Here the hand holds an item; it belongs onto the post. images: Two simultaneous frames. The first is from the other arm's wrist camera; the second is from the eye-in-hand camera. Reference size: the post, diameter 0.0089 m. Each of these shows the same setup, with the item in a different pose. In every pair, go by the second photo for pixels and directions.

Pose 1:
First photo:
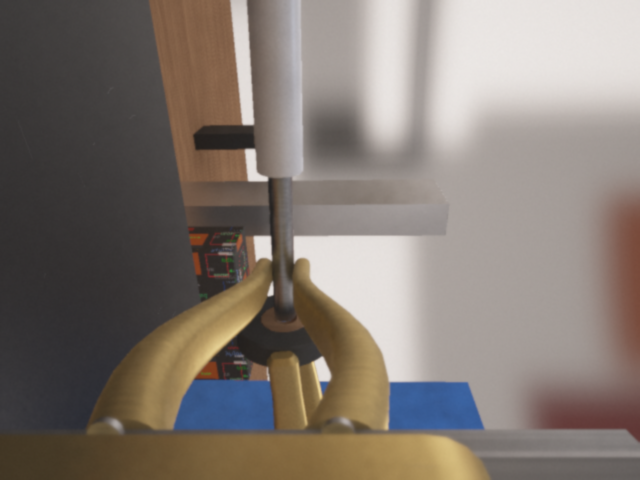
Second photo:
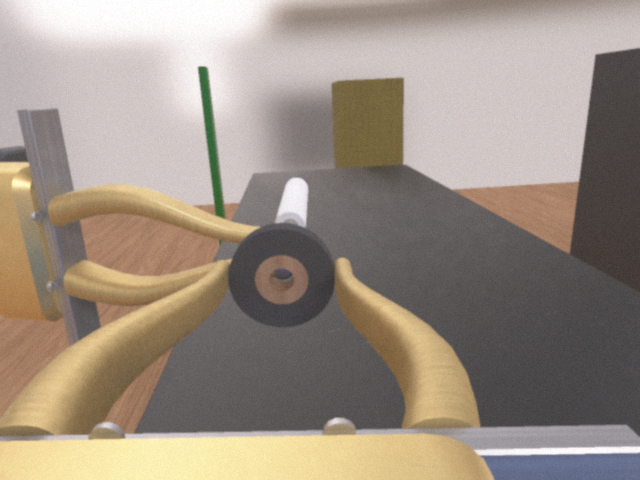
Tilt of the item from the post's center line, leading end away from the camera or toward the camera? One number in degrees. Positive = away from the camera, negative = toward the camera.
0
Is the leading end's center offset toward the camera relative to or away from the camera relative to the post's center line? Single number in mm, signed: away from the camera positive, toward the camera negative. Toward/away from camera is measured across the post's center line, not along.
-0.1
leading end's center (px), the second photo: x=283, y=270
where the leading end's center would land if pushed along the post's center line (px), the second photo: x=283, y=270

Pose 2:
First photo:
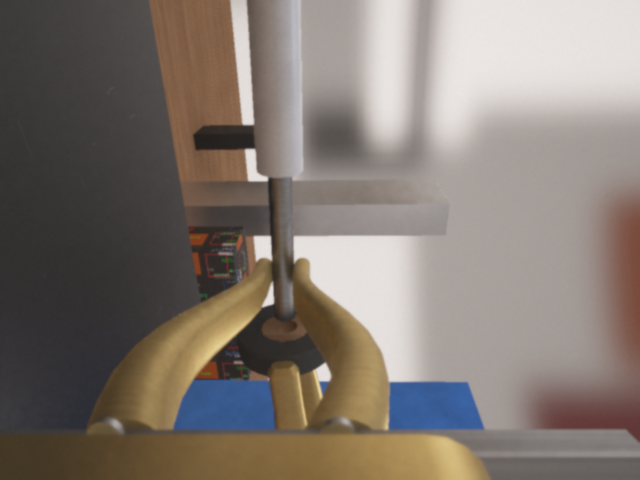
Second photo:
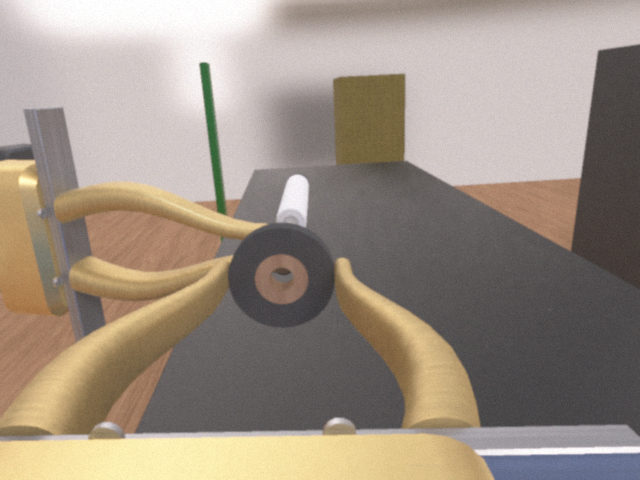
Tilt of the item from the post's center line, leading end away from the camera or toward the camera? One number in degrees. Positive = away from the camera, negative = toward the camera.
2
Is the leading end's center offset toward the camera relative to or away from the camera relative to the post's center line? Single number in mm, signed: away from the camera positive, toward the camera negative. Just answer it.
-0.1
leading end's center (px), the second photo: x=283, y=271
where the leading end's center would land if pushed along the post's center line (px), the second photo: x=284, y=266

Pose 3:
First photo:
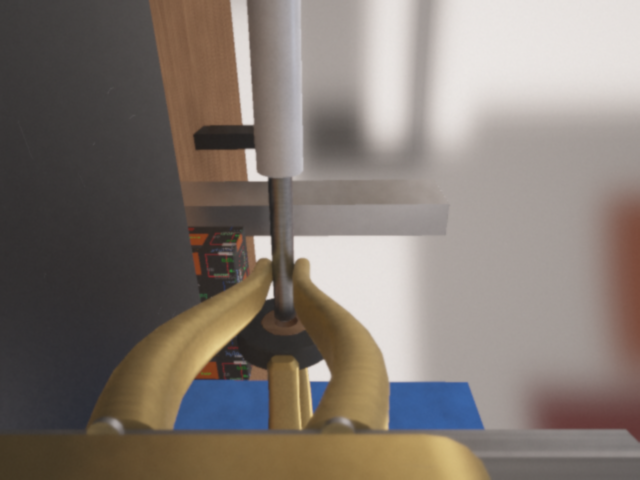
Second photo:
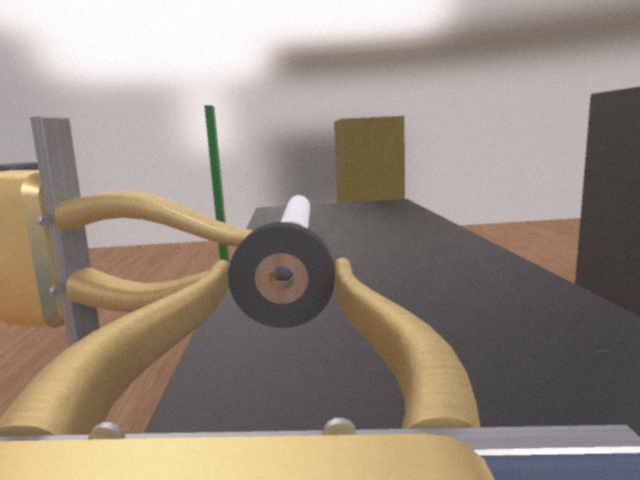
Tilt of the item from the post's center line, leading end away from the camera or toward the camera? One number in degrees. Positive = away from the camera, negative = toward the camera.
0
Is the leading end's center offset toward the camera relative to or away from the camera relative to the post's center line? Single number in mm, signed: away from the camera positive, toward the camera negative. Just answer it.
-0.3
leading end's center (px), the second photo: x=283, y=271
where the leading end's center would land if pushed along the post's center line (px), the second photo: x=283, y=269
